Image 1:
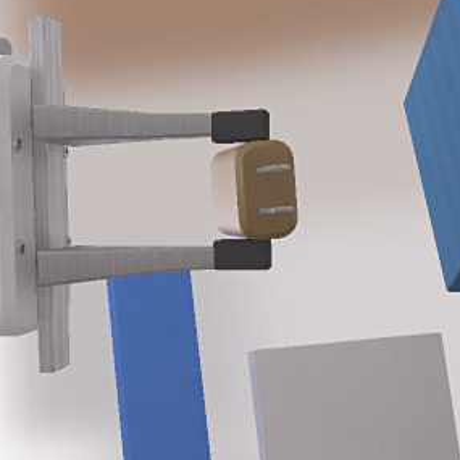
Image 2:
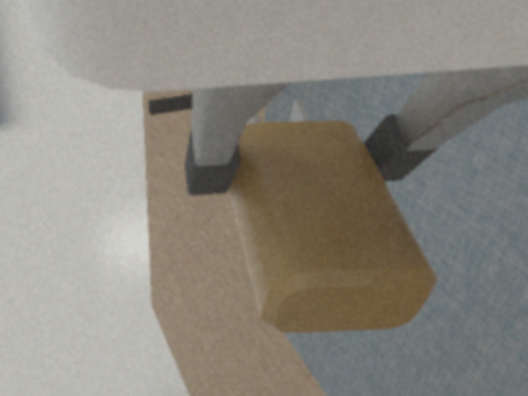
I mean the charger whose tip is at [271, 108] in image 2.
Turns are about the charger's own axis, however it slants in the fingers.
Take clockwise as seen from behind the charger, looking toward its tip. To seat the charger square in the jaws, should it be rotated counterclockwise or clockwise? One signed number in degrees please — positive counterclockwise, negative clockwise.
3
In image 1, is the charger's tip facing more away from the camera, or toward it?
Toward
